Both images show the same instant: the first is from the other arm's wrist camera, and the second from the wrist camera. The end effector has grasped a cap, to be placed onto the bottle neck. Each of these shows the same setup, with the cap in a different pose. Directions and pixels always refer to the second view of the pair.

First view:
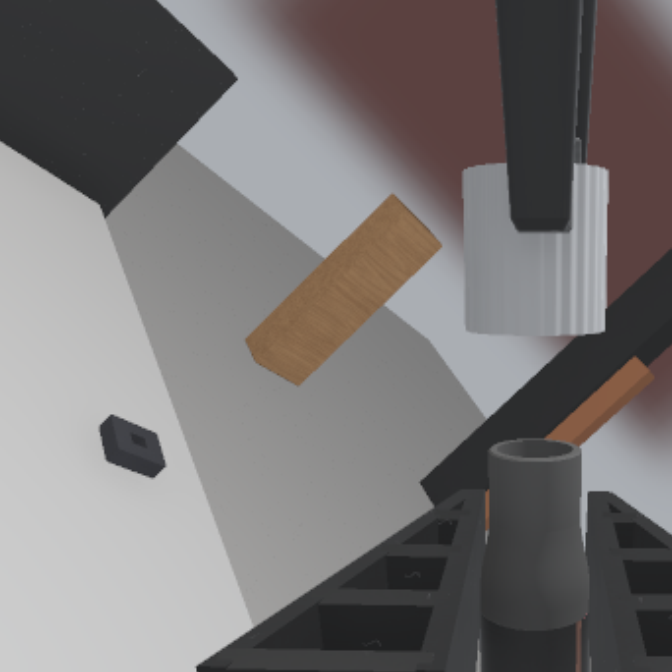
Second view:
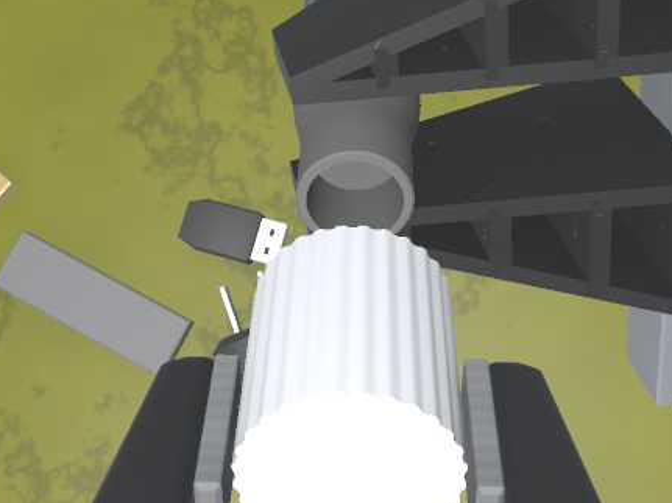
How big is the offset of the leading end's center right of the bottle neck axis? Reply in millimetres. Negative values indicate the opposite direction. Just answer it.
0
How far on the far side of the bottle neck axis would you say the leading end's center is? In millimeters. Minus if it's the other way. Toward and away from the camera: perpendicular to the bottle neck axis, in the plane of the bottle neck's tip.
0
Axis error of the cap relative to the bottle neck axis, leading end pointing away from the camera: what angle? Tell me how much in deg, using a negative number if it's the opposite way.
0

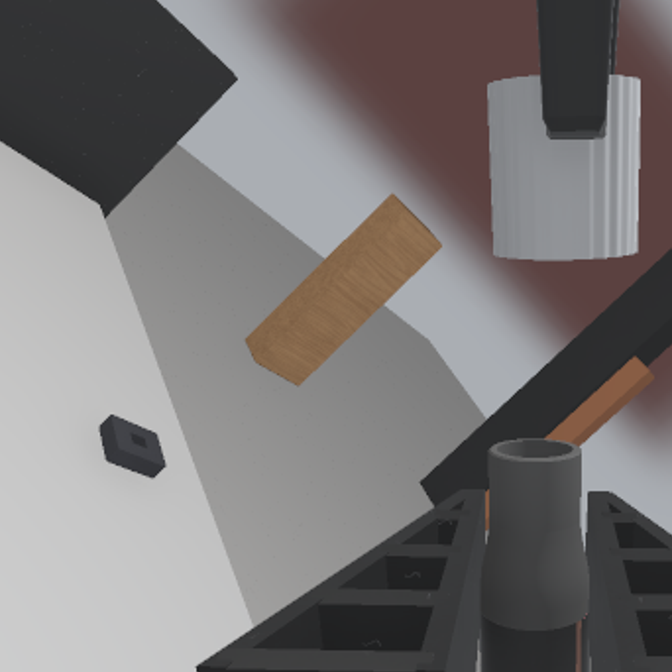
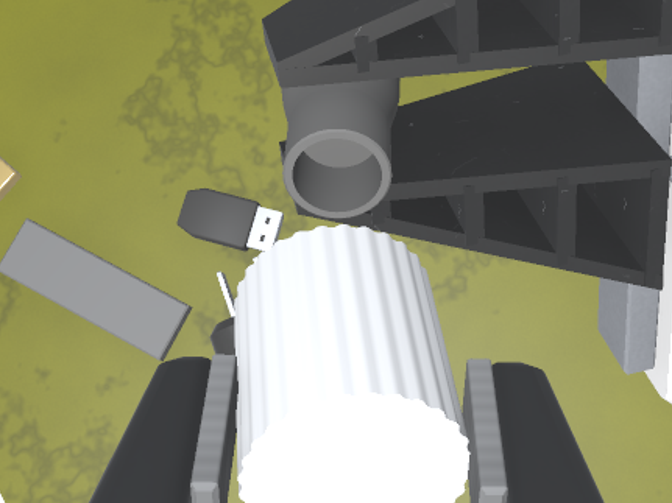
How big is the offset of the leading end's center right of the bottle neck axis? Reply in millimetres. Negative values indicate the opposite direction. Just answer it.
0
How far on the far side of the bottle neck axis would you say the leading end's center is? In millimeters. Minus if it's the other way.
-5
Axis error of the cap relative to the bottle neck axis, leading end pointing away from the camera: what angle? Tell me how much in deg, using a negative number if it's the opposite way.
0

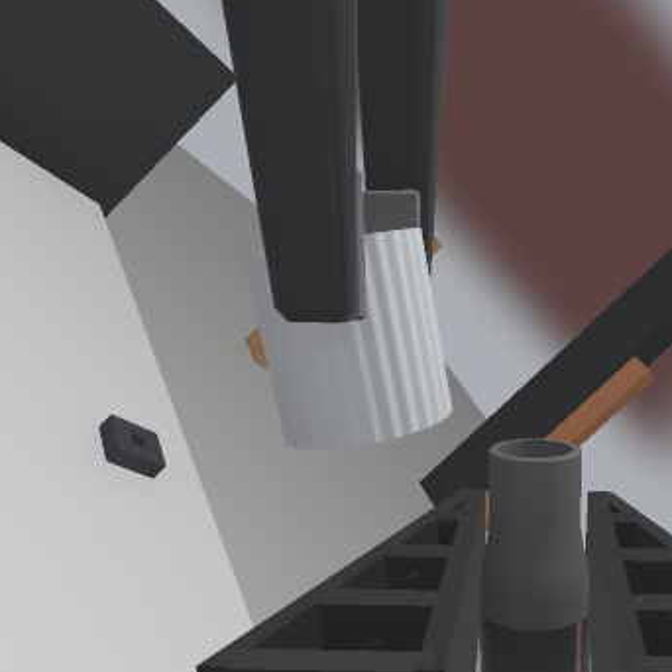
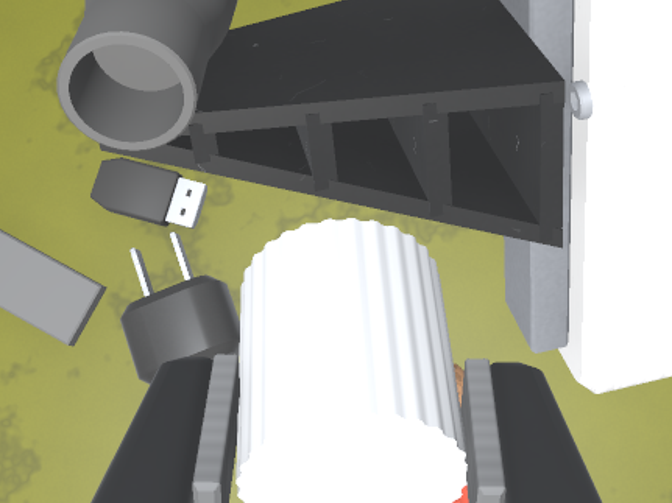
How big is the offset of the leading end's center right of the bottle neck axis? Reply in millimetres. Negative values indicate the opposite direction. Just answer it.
26
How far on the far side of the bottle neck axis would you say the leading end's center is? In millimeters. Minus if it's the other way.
15
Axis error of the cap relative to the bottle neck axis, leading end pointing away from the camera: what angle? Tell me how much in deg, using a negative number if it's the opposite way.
-7

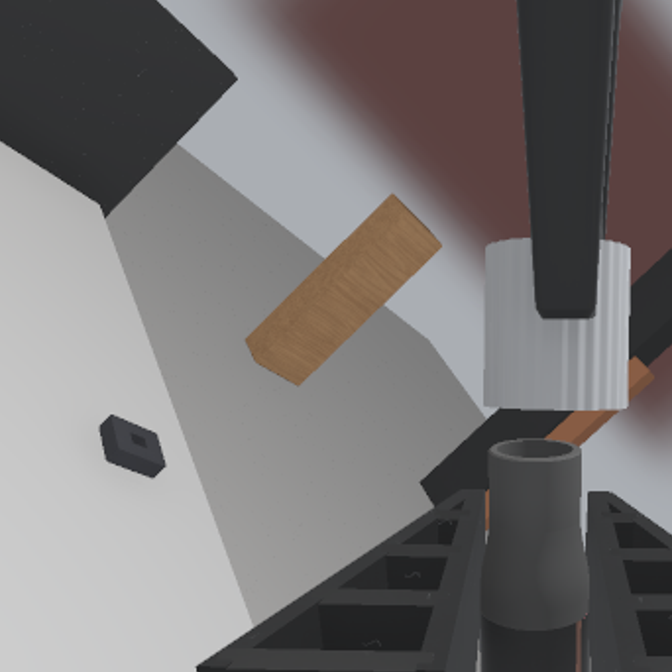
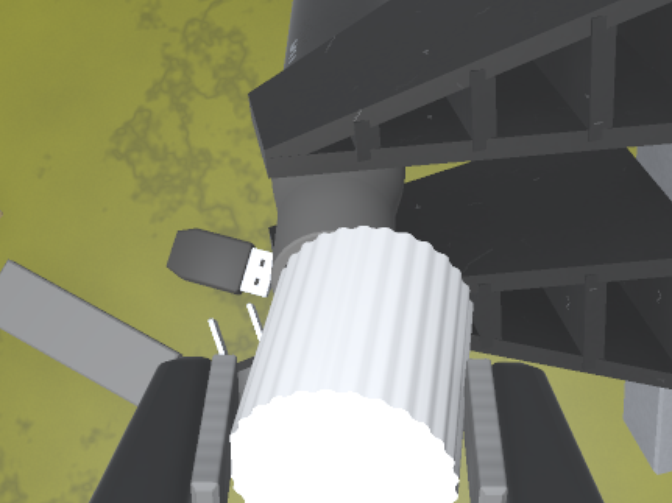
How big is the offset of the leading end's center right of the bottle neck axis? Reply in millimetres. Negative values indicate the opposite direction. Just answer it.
5
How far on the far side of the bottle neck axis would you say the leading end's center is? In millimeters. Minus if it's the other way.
-4
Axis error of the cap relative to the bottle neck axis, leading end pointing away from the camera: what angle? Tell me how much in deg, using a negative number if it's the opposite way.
0

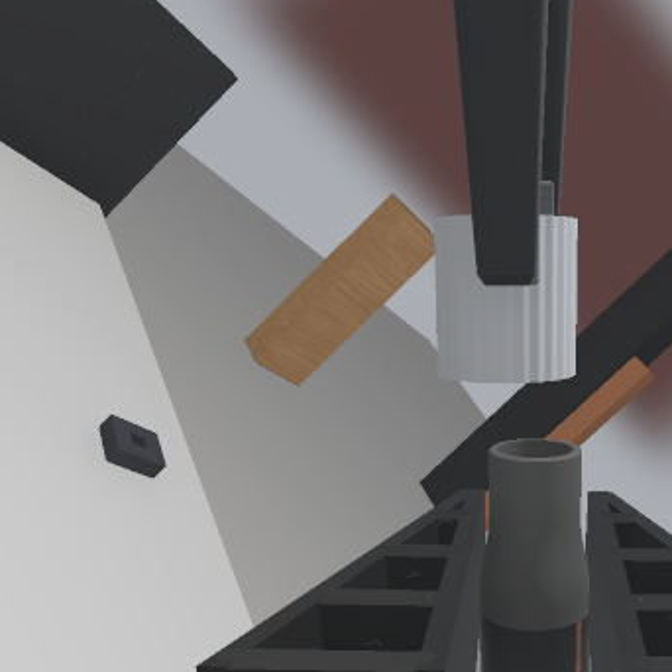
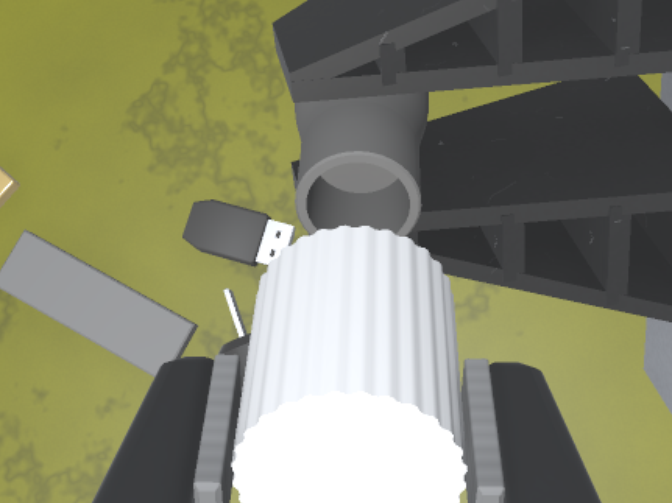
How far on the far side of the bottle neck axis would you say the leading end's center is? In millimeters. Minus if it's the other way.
4
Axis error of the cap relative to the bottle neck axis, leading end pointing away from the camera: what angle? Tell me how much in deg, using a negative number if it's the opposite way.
0
